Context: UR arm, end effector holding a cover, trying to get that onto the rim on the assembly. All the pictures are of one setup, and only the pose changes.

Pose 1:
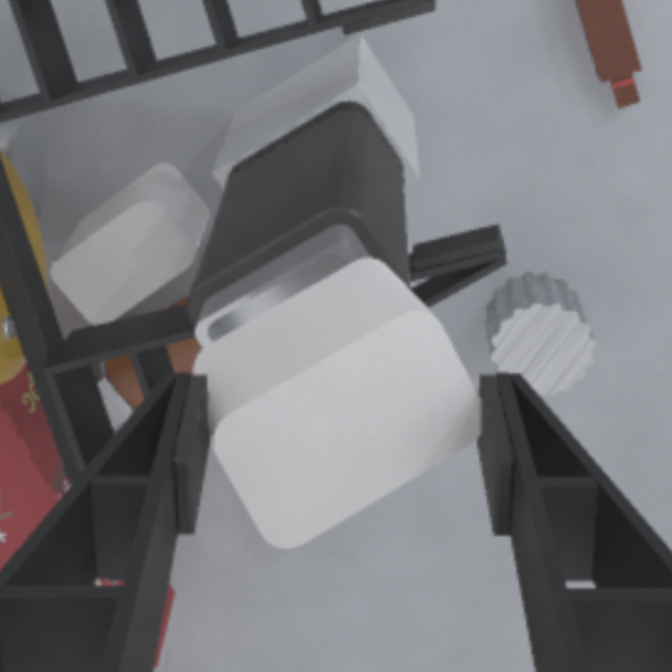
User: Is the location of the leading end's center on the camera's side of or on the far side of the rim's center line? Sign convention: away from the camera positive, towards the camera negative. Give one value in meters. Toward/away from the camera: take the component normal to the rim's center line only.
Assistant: -0.003
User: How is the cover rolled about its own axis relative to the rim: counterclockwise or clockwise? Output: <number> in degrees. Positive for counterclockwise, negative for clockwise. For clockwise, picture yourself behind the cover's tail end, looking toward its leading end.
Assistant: -6
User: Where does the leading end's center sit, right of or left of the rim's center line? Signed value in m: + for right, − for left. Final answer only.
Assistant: 0.004
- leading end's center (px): (312, 359)
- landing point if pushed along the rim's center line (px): (317, 314)

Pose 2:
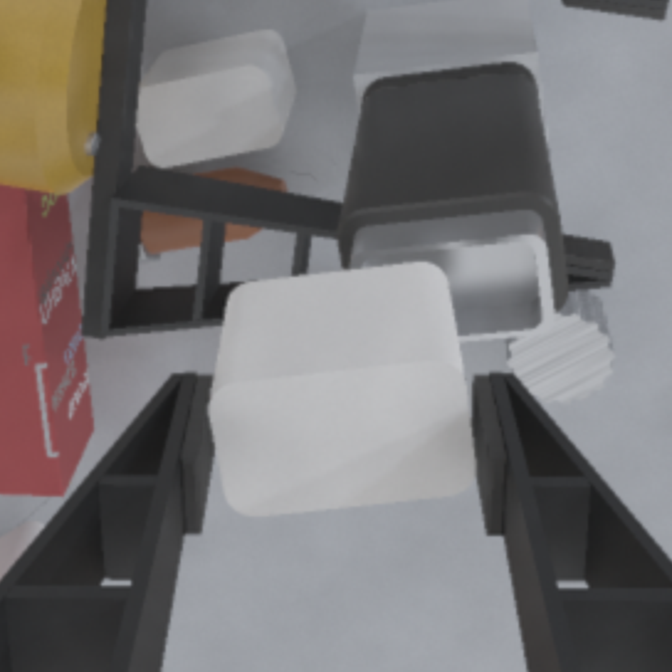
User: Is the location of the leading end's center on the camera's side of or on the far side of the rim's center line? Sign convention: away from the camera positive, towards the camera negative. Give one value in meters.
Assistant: 0.004
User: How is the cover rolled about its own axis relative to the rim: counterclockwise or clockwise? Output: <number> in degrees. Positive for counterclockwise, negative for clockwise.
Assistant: -1
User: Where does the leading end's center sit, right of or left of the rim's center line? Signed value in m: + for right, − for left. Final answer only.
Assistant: -0.016
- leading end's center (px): (342, 331)
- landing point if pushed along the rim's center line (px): (346, 307)
